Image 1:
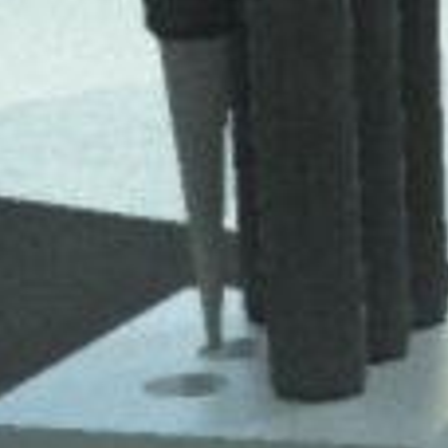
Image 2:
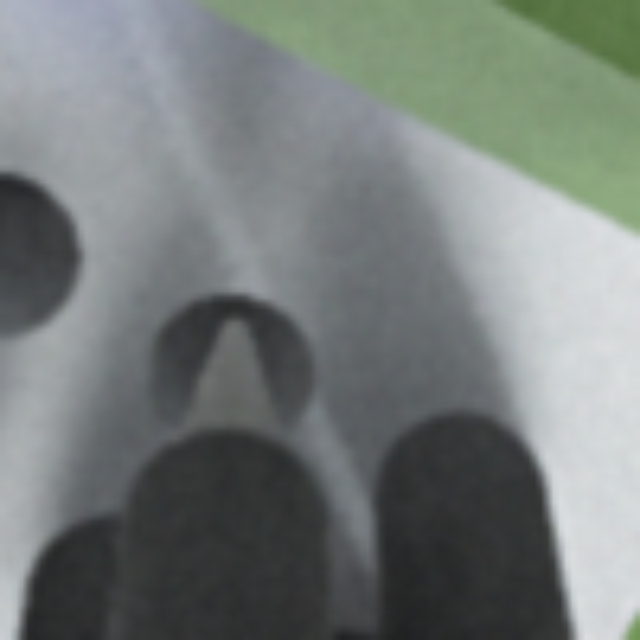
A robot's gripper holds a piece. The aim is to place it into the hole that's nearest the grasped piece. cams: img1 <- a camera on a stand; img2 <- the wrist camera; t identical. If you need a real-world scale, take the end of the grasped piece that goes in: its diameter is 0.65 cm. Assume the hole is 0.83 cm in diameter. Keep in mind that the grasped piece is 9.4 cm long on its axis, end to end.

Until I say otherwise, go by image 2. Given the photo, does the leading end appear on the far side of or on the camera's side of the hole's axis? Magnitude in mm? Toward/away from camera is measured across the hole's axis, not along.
Camera's side, 2.3 mm
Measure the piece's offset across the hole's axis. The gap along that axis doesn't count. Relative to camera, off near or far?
Near
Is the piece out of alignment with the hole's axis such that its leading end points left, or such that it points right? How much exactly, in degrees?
0°
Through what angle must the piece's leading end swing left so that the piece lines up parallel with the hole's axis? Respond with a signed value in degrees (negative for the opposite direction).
0
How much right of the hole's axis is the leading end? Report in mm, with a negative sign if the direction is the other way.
0.1
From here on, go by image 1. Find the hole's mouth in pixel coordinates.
(239, 349)
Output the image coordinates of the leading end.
(215, 349)
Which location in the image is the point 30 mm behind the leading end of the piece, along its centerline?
(192, 28)
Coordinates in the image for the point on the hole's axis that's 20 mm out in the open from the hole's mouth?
(224, 139)
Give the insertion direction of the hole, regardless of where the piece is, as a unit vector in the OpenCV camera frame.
[0.04, 0.94, 0.34]
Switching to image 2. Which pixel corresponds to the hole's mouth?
(230, 376)
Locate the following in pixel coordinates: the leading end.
(235, 332)
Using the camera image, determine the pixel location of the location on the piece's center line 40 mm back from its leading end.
(222, 603)
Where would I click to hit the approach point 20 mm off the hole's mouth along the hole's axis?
(225, 502)
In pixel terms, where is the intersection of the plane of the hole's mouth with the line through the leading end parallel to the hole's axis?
(235, 331)
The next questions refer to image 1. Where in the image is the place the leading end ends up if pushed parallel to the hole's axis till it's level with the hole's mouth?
(215, 350)
